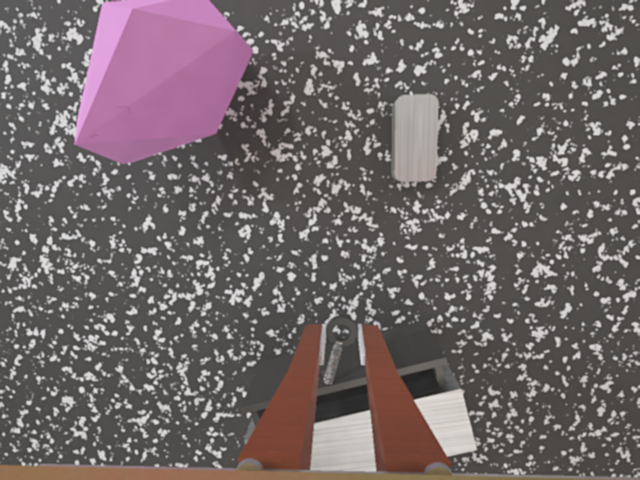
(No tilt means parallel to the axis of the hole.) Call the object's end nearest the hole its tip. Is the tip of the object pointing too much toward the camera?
No

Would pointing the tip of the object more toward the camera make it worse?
No

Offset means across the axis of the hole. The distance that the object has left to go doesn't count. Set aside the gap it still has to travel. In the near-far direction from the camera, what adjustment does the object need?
Move it farther from the camera.

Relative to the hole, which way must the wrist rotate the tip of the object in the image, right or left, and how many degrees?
Right, 29 degrees

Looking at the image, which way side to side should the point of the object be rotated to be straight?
Right

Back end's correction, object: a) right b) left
b

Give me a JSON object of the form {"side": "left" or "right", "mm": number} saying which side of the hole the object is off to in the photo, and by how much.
{"side": "right", "mm": 1}

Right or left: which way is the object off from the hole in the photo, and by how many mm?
Right, 1 mm

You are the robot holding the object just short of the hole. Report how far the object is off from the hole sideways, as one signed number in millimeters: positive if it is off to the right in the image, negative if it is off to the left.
+1 mm
